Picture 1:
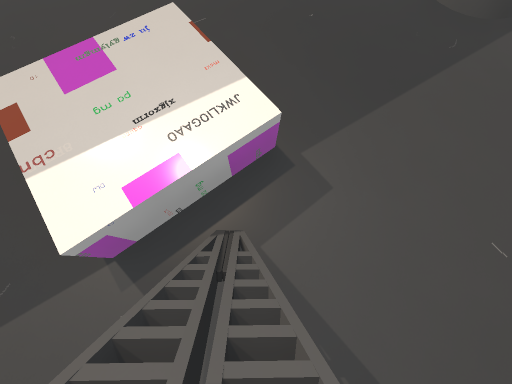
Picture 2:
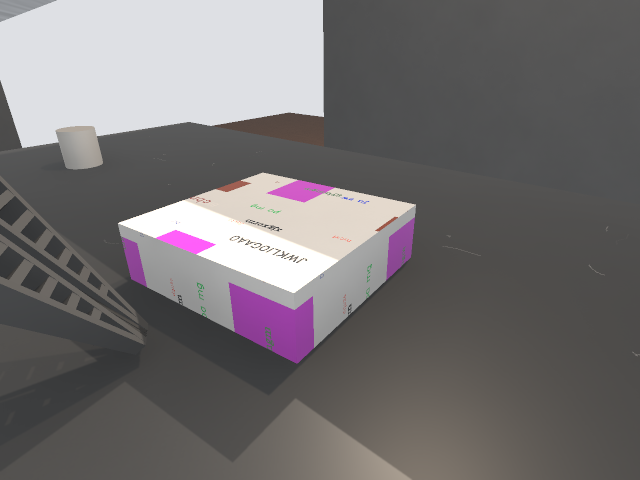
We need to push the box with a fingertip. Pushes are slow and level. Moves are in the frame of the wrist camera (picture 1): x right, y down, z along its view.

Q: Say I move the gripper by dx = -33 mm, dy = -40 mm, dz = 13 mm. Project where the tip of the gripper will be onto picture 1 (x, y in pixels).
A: [169, 152]

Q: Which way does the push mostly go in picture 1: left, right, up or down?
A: up

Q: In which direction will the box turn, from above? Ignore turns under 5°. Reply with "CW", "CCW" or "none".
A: none
